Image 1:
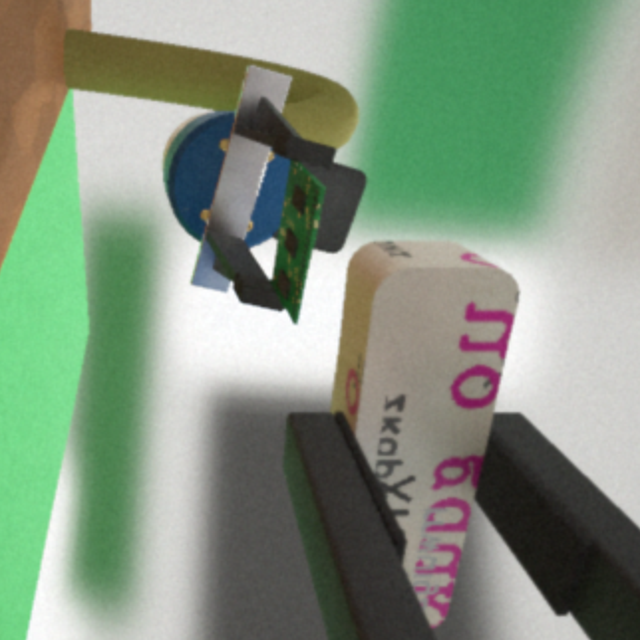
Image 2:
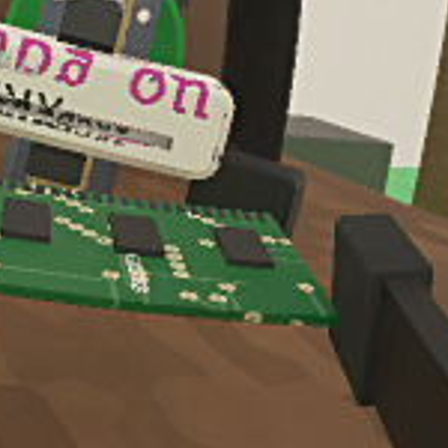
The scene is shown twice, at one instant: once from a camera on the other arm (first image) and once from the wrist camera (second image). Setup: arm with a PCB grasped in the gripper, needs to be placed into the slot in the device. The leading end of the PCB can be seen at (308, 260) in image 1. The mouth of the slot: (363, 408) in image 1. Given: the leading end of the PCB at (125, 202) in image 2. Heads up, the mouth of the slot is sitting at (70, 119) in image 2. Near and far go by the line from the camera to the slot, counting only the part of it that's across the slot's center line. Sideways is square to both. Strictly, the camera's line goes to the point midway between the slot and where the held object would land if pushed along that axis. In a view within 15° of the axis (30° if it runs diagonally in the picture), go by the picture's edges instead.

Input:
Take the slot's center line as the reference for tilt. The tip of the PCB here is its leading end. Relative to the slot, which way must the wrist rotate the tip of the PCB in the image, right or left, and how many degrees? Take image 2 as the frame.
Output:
Right, 5 degrees
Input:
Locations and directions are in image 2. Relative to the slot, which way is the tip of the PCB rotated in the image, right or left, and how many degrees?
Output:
Left, 5 degrees
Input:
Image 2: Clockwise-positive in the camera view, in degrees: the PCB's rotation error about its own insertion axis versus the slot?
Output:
-4°
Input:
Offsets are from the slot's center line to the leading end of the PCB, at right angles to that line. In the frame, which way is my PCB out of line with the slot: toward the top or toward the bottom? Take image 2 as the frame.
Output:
bottom
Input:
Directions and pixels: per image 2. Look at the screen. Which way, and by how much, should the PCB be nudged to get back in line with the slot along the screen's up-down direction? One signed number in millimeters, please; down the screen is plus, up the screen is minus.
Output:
-1 mm
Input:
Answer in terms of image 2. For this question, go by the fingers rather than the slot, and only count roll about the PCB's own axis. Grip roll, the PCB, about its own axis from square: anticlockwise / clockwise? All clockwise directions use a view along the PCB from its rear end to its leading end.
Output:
Clockwise
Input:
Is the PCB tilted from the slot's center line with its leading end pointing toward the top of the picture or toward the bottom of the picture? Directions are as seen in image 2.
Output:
Up
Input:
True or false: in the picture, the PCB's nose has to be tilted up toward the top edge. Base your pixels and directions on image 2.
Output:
False
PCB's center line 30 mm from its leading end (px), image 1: (285, 227)
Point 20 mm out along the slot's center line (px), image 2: (65, 135)
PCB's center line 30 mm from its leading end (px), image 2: (150, 291)
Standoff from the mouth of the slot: 67 mm
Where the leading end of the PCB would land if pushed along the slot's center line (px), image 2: (123, 126)
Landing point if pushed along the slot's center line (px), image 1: (377, 356)
